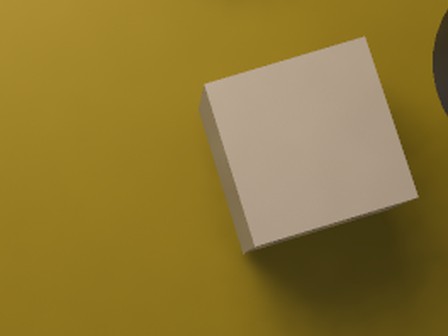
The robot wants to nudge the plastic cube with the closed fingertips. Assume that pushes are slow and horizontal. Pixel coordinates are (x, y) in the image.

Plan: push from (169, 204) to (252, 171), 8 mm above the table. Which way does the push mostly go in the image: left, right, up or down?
right

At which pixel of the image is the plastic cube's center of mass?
(300, 150)

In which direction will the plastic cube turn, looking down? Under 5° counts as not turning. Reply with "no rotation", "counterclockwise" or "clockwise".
no rotation
